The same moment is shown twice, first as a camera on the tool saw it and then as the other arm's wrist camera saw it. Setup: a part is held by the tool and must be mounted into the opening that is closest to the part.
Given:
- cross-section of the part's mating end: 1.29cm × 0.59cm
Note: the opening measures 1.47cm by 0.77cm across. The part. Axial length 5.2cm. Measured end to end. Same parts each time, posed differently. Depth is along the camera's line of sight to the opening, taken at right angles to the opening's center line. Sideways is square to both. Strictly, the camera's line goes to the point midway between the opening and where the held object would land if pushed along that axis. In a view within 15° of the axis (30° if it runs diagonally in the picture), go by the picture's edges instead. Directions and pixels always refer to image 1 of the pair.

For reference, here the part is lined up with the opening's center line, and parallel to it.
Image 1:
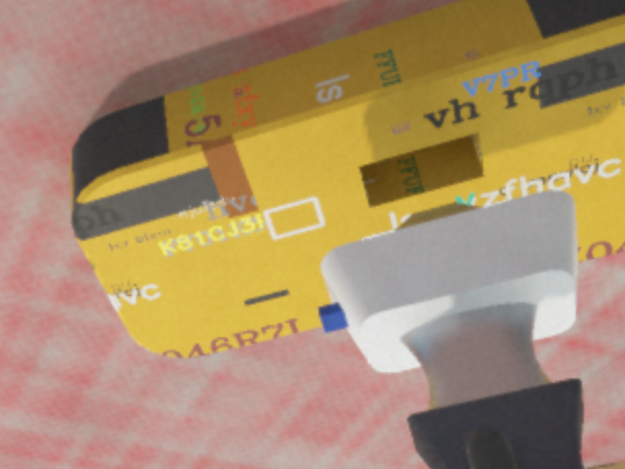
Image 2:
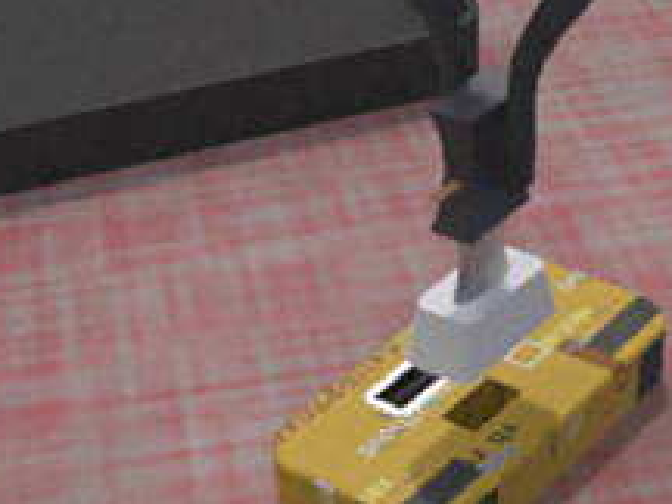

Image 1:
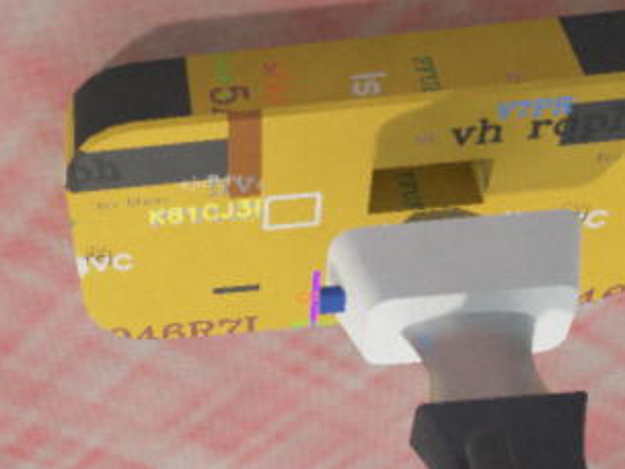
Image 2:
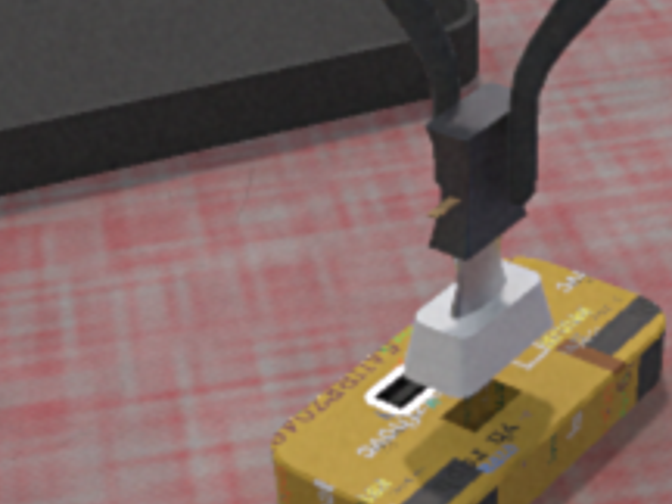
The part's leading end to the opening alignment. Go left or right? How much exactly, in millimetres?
0 mm

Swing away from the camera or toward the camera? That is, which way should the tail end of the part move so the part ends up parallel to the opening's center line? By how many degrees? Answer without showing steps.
0 deg

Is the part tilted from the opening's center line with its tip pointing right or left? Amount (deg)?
0 deg

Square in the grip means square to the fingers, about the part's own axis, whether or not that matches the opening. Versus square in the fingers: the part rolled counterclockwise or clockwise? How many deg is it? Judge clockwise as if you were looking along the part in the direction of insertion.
15 deg clockwise

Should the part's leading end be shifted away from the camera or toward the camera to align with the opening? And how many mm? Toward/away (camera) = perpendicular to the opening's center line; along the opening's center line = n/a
1 mm toward
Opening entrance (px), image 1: (429, 186)

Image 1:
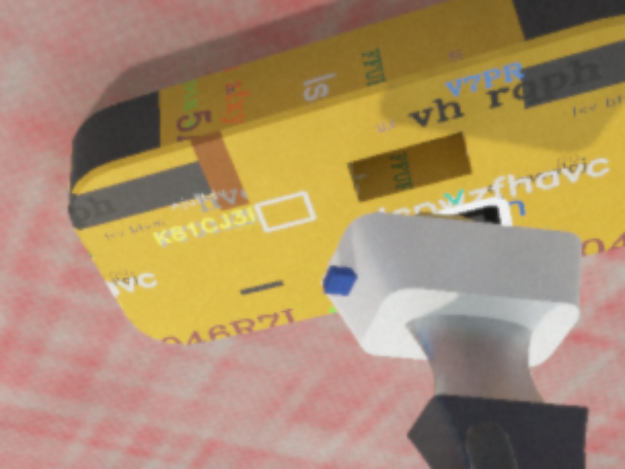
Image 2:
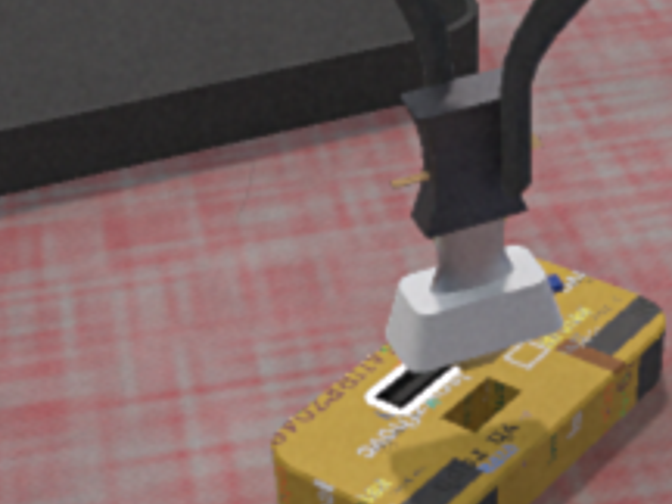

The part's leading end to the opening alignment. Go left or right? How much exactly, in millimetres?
2 mm left

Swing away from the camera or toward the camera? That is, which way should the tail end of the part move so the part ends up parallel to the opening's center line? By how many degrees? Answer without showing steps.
0 deg

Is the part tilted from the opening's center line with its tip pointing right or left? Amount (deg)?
3 deg left

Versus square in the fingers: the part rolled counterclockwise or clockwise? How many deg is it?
30 deg clockwise

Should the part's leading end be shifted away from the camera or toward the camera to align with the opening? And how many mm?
0 mm
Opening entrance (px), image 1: (409, 168)

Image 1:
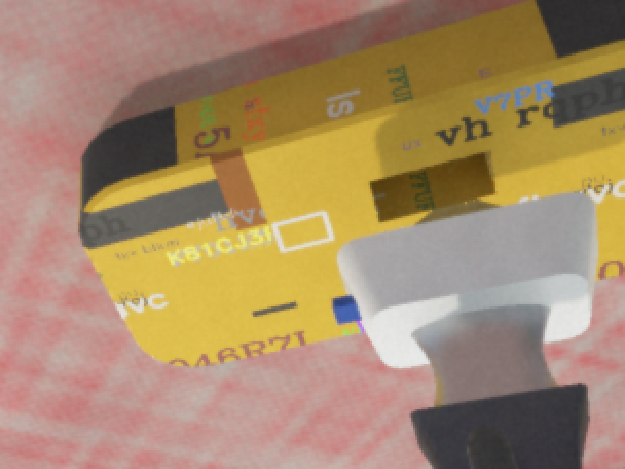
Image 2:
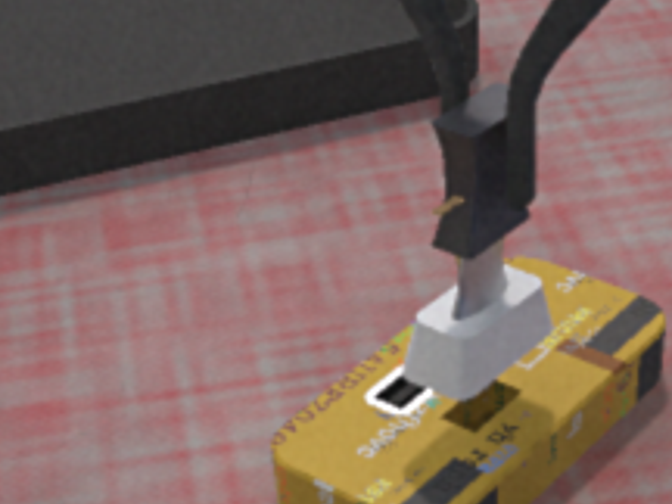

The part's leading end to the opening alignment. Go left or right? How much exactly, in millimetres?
2 mm left

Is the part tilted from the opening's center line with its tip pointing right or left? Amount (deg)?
2 deg right

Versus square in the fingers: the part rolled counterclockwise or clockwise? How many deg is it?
0 deg

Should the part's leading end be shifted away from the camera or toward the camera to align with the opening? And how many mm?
0 mm
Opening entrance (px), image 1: (432, 188)

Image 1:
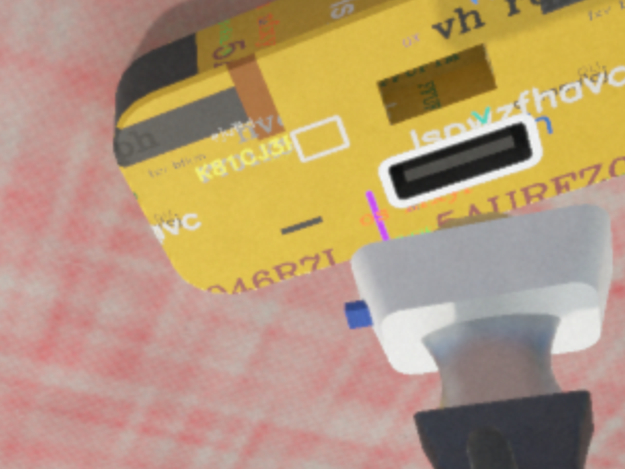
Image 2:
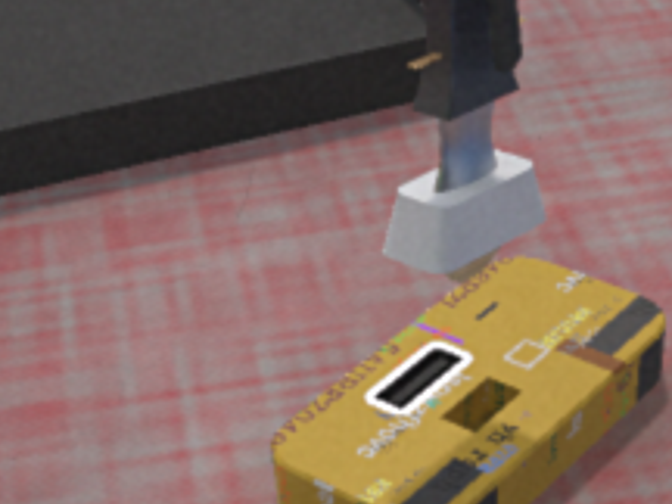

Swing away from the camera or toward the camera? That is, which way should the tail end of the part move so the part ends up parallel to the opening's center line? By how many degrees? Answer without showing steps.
3 deg toward

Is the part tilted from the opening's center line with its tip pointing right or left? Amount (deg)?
6 deg right

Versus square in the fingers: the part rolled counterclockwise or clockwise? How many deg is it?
1 deg counterclockwise

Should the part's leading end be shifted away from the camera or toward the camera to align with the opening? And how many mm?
4 mm toward
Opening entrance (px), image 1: (436, 85)
